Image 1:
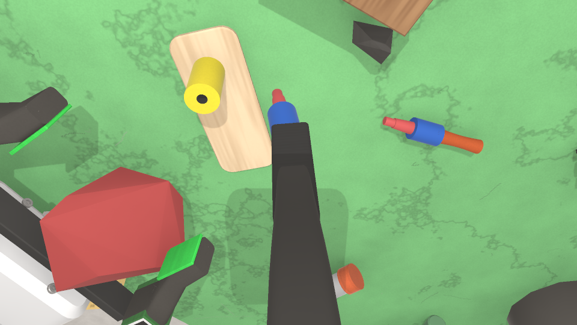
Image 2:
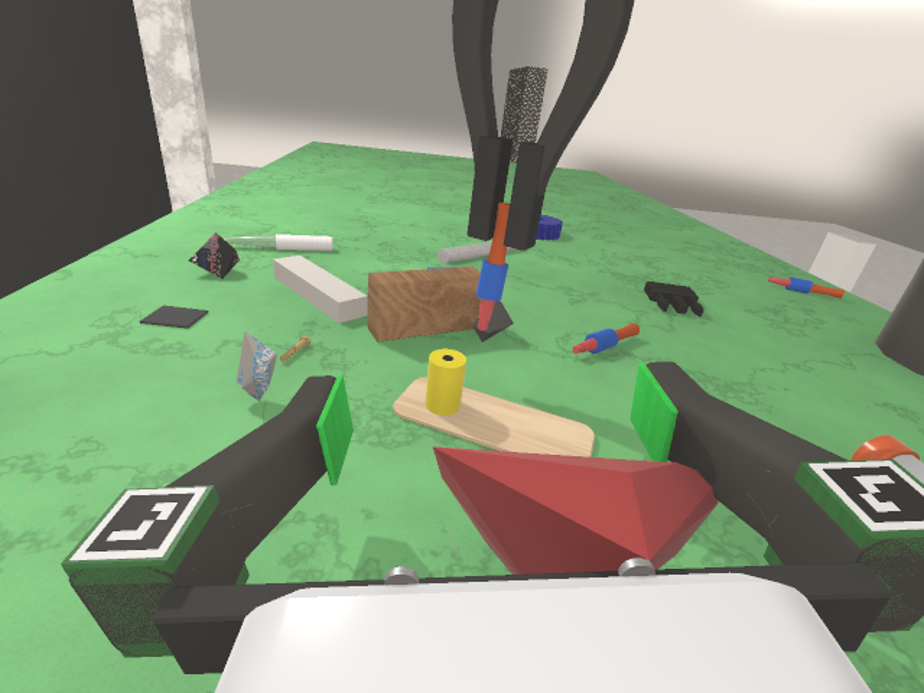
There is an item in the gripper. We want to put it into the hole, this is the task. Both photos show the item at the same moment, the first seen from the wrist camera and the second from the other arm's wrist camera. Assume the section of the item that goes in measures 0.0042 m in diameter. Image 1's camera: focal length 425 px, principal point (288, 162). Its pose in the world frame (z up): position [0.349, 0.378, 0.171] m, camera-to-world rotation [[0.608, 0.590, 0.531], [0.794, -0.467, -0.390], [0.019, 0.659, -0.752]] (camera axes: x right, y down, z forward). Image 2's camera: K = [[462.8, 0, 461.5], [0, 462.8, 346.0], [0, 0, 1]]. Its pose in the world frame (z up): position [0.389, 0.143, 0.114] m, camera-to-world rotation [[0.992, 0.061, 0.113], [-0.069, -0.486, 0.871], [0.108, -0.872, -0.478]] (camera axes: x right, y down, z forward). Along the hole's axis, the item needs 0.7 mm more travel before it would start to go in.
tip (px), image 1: (277, 93)
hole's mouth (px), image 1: (202, 99)
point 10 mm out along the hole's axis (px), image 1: (198, 113)
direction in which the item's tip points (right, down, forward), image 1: [-0.15, -0.65, 0.75]
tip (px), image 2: (482, 328)
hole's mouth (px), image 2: (447, 358)
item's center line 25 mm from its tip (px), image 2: (493, 273)
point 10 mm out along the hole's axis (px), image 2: (450, 335)
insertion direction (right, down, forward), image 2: [-0.11, 0.87, 0.48]
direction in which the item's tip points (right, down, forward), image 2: [-0.17, 0.91, 0.38]
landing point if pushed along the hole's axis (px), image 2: (481, 330)
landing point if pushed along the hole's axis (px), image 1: (277, 92)
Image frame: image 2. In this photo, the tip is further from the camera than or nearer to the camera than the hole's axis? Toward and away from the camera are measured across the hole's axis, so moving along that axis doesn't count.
further
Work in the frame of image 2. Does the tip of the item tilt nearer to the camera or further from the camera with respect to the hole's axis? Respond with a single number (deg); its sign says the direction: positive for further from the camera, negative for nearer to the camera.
-6.4
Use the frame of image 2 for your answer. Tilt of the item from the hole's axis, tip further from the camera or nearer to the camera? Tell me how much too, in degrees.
6.4° nearer
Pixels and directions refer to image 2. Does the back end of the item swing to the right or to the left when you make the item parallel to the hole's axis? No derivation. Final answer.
left
